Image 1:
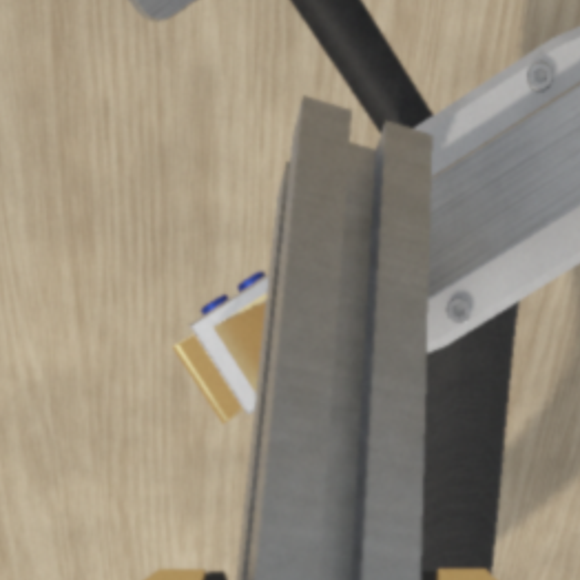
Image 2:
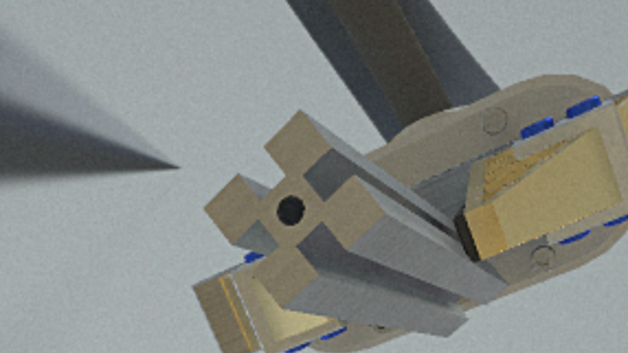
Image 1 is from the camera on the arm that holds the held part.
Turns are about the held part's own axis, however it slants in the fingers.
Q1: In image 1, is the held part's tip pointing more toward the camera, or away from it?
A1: away
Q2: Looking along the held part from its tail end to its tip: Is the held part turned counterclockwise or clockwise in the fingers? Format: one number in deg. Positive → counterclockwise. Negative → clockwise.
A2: -20
